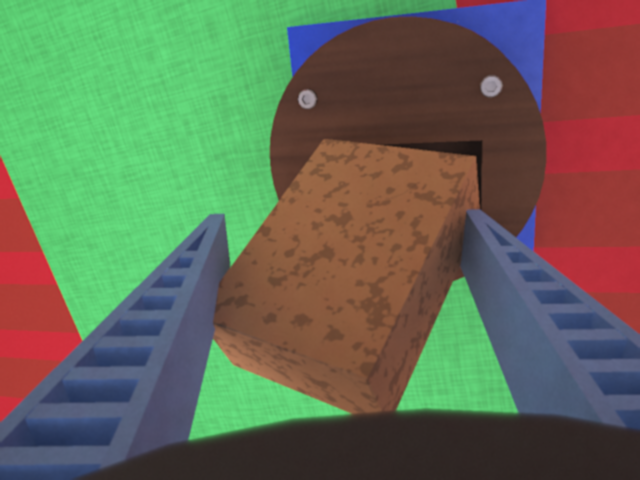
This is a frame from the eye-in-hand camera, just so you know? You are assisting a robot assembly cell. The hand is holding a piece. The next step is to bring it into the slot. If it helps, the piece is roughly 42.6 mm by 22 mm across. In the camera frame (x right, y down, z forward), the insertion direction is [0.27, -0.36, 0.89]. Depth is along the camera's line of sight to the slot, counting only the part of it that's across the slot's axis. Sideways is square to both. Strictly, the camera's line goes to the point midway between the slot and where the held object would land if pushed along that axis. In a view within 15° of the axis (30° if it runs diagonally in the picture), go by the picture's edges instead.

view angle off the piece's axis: 50°
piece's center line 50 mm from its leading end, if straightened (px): (366, 245)
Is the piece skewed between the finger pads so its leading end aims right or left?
right
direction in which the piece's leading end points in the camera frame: [0.47, -0.73, 0.50]
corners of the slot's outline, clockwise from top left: (336, 146), (482, 140), (481, 215), (342, 216)
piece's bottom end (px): (401, 177)
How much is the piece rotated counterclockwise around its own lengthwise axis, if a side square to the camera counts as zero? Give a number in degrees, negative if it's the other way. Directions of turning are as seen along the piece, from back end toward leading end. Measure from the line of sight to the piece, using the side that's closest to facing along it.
30
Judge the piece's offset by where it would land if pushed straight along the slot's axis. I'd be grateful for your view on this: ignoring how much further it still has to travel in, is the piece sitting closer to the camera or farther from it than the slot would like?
closer
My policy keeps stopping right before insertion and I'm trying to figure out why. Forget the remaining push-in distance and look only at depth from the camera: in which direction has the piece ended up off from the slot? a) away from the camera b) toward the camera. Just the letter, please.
b
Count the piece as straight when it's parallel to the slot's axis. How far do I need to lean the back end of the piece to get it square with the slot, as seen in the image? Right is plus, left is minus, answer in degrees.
3°
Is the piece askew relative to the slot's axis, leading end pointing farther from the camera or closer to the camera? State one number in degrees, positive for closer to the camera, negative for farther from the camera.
33
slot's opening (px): (408, 180)
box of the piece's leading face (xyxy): [324, 138, 480, 218]
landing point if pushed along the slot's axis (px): (408, 162)
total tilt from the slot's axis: 33°
